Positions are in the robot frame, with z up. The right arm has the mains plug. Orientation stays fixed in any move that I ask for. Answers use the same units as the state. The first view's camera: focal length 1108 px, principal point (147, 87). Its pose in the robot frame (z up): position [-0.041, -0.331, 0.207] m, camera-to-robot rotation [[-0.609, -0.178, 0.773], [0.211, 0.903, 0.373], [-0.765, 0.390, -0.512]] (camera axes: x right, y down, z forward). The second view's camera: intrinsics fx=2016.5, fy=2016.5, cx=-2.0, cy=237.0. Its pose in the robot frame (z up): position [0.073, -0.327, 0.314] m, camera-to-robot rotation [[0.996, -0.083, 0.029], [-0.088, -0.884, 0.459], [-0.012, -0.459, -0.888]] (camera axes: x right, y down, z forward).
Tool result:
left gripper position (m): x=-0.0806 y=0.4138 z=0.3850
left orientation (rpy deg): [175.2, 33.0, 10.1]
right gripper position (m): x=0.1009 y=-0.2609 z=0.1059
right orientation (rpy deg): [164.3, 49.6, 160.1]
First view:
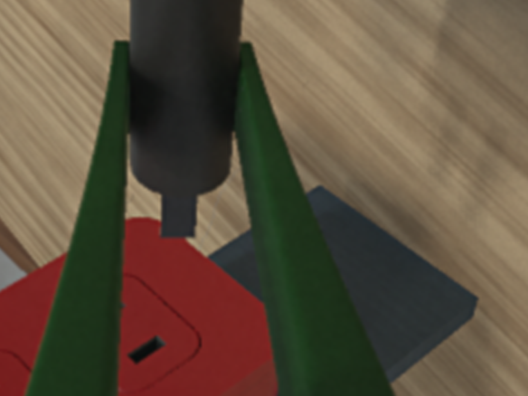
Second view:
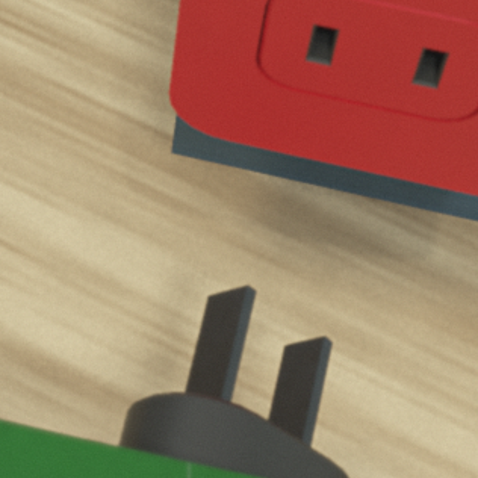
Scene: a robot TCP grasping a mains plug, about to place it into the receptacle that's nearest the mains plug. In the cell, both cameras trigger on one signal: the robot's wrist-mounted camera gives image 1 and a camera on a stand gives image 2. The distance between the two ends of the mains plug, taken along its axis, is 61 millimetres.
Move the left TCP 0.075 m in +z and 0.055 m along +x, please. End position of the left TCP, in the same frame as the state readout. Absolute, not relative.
x=-0.0256 y=0.4138 z=0.4600

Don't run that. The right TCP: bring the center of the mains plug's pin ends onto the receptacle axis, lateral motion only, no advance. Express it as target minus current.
x=0.0048 y=-0.0017 z=0.0081

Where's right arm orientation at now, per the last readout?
[164.3, 49.6, 160.1]
